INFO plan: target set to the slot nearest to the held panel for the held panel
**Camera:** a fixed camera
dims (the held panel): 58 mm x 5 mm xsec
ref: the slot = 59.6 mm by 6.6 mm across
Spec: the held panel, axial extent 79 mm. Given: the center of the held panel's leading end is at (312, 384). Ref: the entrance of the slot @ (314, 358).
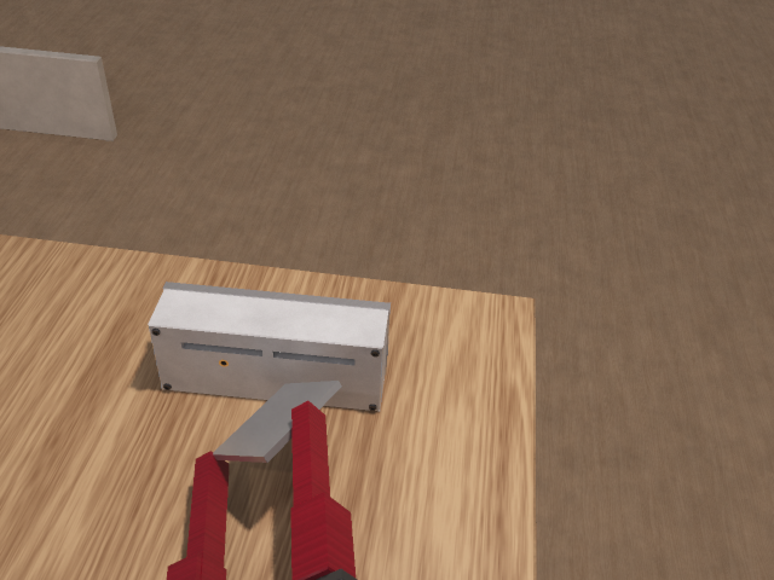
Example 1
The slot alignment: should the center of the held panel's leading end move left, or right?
left
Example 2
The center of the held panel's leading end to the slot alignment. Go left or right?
left
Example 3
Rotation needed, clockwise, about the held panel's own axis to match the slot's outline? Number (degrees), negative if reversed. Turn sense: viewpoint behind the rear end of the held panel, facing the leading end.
35
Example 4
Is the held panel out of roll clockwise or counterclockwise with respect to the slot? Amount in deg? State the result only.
counterclockwise, 35 degrees
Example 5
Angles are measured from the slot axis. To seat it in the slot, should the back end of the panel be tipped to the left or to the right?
right
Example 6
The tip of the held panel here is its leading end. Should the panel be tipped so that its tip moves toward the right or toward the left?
Its tip should move toward the left.
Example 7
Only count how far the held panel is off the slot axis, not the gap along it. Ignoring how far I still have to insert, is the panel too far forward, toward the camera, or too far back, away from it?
It's too far back.
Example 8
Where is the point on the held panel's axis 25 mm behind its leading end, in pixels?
(290, 406)
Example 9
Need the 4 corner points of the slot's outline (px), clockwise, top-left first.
(272, 351), (355, 359), (355, 365), (273, 357)
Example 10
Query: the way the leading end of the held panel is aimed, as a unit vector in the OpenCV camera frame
[0.55, -0.53, 0.65]
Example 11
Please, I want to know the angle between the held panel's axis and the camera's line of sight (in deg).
58 degrees
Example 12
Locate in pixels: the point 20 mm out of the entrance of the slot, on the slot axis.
(309, 378)
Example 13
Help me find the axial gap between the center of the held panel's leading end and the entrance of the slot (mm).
21 mm
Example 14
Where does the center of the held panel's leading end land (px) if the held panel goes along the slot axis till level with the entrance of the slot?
(317, 363)
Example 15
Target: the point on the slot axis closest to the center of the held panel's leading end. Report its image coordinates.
(309, 379)
